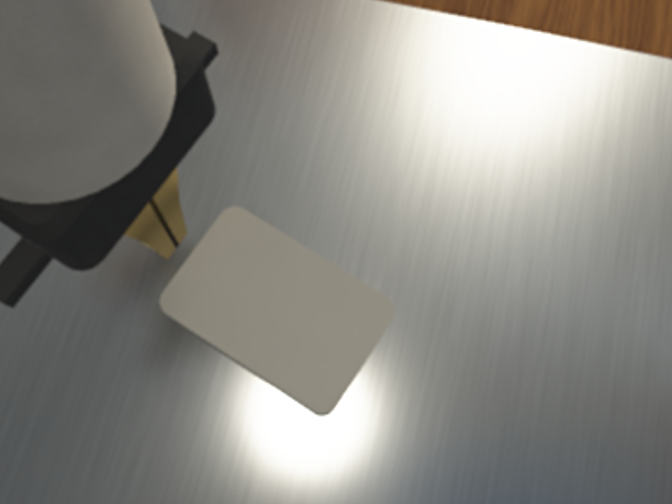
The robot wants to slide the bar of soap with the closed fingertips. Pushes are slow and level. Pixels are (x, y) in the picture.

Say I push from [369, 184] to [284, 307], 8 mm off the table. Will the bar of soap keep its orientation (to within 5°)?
Yes
